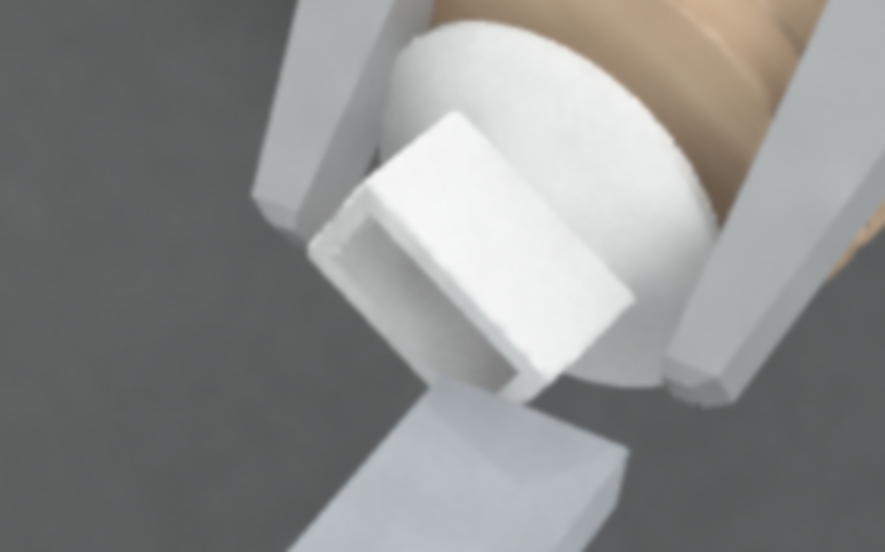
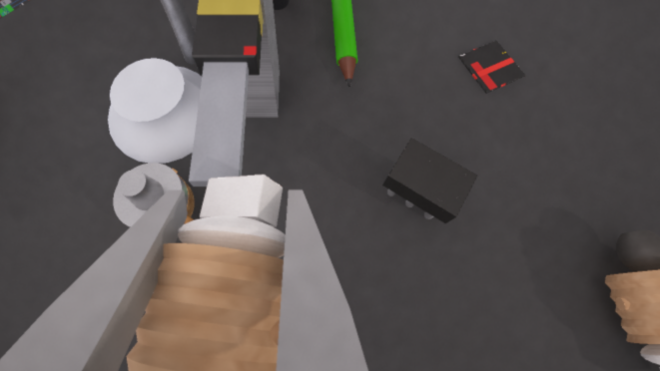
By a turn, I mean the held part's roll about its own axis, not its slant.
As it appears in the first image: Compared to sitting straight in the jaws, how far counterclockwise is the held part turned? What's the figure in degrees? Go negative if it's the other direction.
-28
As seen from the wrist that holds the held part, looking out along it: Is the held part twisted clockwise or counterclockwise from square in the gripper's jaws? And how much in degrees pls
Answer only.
Counterclockwise, 28°
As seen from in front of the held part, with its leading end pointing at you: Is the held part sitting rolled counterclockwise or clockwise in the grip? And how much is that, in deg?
Clockwise, 28°
